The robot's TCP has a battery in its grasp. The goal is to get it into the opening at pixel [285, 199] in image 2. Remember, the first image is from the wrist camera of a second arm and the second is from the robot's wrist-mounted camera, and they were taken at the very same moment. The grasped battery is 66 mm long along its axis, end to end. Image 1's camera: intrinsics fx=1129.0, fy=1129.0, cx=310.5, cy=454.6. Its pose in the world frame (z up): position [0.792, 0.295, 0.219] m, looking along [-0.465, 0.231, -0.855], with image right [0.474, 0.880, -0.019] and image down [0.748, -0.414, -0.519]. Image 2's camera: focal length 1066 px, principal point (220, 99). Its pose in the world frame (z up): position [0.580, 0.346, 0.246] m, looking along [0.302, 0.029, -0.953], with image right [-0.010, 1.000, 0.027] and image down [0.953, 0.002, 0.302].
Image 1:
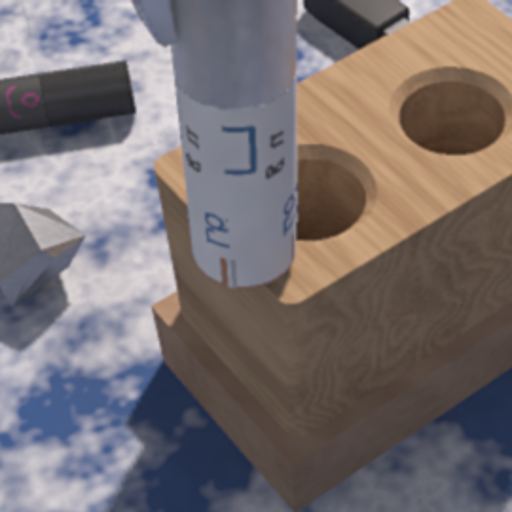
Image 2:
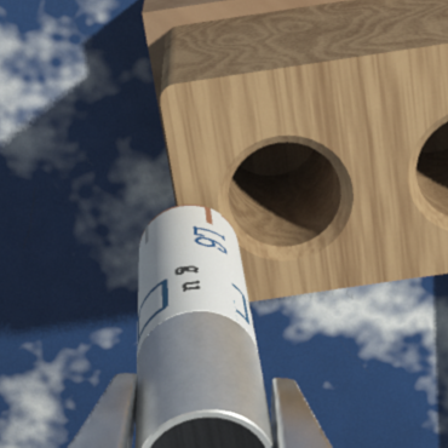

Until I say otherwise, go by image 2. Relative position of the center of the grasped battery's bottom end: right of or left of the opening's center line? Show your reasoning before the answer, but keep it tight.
Leading end at (188, 249), opening at (285, 199)
Gap along the axis ≈ 2.4 mm
Pushed straight in, it lands at (188, 243)
Its miss has a component of 100.9 px left
Scale that way ≈ 5.38 px/mm
Offset = 100.9 / 5.38 = 18.8 mm
Final answer: Left
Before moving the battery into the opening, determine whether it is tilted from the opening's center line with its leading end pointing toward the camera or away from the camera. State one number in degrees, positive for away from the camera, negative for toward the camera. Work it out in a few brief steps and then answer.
Leading end at (188, 249)
50 mm back along its center line: (201, 405)
If it were straight, that would be at (188, 404)
The difference has a component of 2.2 px away from the camera
At about 6.19 px/mm, that's 2.2 / 6.19 = 0.4 mm
Its tail end leans asin(0.4 / 50) = 0° that way
Final answer: 0
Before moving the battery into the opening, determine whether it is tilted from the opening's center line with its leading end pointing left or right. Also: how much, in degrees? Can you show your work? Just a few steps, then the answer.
Leading end at (188, 249)
50 mm back along its center line: (201, 405)
If it were straight, that would be at (188, 404)
The difference has a component of 12.8 px right
At about 7.13 px/mm, that's 12.8 / 7.13 = 1.8 mm
Its tail end leans asin(1.8 / 50) = 2° that way, so its leading end points left
Final answer: Left, 2 deg
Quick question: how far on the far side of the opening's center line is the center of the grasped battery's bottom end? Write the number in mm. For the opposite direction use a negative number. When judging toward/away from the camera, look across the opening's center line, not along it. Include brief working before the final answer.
Image 2: leading end at (188, 249), opening at (285, 199)
Image 1: leading end at (244, 250), opening at (309, 191)
Let g be the gap along the axis, d the offset away from image 2's camera, and s the offset to the right in image 2
s ≈ -18.8 mm
In image 2 it looks 5.2 mm out along the axis: 0.4 g + 0.91 d + 0.11 s = 5.2
In image 1 it looks -9.8 mm out along the axis: 0.7 g - 0.6 d + 0.39 s = -9.8
Solving: g = 2.4 mm, d = 6.9 mm
Final answer: 6.9
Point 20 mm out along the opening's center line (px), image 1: (307, 107)
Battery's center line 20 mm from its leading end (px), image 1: (240, 166)
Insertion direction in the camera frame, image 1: [0.02, 0.52, 0.85]
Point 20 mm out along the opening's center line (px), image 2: (295, 246)
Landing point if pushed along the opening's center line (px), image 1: (245, 259)
